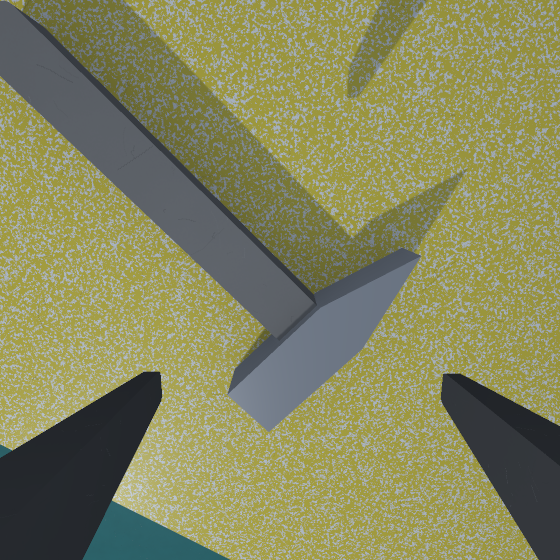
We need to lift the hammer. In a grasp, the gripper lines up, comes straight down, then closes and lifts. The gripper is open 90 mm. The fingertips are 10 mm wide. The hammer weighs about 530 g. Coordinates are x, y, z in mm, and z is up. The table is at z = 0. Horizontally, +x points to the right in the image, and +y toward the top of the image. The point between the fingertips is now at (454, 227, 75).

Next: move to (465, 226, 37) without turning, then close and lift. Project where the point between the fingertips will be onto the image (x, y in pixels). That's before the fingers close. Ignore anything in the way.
(324, 344)

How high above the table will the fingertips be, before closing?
37 mm

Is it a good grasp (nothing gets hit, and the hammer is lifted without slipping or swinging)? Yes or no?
No

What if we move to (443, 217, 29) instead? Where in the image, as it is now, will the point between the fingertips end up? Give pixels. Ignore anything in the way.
(271, 357)

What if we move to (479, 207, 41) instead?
(356, 392)

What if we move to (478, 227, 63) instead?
(369, 370)

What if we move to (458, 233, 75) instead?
(314, 368)
